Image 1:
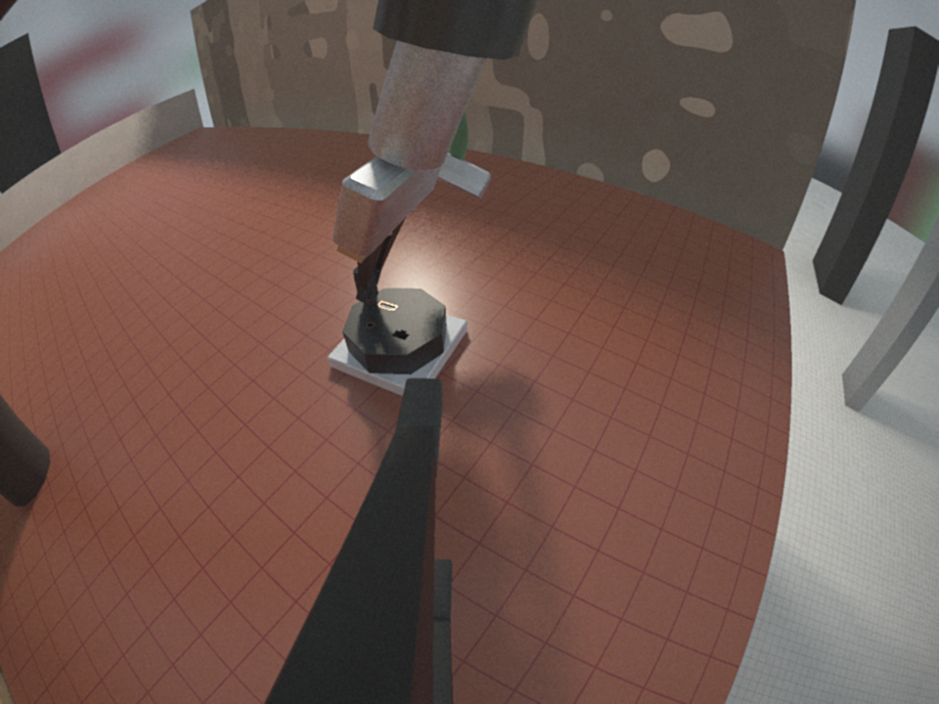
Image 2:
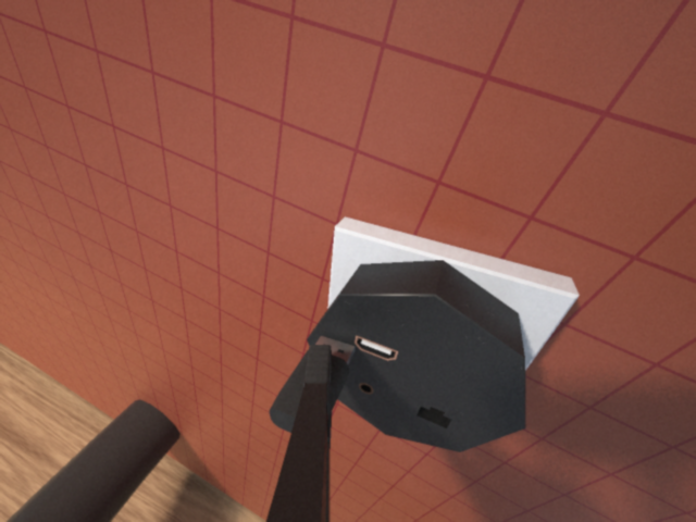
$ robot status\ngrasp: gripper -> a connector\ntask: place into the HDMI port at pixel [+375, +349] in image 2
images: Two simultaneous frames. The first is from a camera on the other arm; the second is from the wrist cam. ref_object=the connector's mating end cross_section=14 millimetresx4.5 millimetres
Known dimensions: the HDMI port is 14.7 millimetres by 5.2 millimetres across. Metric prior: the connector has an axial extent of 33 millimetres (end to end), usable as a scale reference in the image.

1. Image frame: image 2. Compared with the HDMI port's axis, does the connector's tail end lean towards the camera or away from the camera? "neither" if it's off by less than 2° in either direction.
neither
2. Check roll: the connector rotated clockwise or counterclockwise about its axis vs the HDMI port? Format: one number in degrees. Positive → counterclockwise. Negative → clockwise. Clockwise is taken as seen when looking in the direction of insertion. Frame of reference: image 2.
6.2
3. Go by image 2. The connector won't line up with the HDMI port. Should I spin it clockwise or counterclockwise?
Spin it 6.2° clockwise.
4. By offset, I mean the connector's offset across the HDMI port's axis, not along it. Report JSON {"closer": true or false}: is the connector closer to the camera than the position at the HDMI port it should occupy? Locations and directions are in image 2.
{"closer": false}
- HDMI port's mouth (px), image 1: (387, 306)
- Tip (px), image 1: (370, 303)
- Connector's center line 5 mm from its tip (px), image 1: (369, 298)
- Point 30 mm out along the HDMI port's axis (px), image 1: (381, 275)
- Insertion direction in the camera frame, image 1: [0.01, 0.69, 0.72]
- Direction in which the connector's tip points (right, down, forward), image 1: [0.01, 0.69, 0.72]
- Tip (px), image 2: (337, 344)
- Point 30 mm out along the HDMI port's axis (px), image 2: (343, 425)
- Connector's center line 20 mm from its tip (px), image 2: (313, 388)
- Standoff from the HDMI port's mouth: 1.1 mm
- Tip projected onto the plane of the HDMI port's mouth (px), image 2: (339, 342)
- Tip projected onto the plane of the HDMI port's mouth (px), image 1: (370, 304)
